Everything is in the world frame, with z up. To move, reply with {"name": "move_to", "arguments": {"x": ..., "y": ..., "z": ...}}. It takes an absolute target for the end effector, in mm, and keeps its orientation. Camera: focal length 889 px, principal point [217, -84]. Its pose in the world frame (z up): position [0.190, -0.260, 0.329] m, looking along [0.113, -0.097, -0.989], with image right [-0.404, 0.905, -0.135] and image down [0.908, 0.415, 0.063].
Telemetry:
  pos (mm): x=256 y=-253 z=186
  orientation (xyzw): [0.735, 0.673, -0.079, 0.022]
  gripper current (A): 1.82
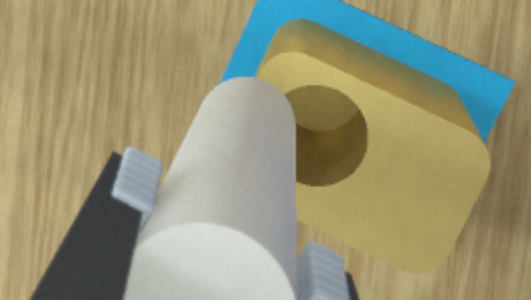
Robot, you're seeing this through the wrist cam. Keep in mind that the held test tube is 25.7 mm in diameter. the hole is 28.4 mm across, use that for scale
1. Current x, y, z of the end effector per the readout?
x=256 y=-253 z=186

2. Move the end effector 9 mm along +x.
{"name": "move_to", "arguments": {"x": 265, "y": -253, "z": 186}}

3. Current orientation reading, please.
[0.735, 0.673, -0.079, 0.022]
